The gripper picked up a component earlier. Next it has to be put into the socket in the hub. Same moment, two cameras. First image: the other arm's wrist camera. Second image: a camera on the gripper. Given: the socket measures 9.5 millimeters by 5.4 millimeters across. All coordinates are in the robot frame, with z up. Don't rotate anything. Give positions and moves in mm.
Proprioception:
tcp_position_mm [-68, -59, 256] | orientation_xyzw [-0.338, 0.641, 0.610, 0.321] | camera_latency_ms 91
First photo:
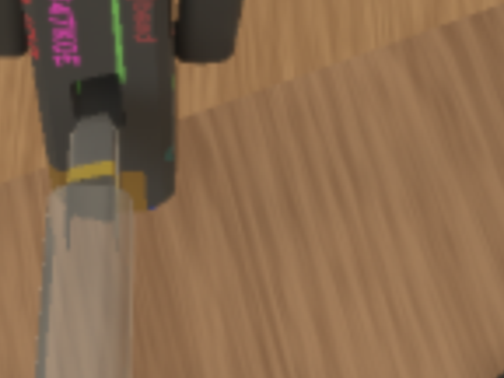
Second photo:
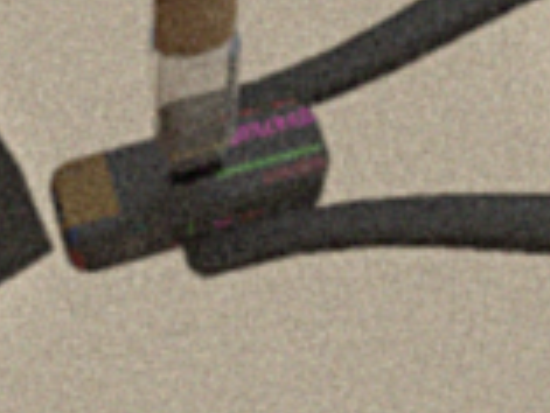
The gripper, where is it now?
[-68, -59, 256]
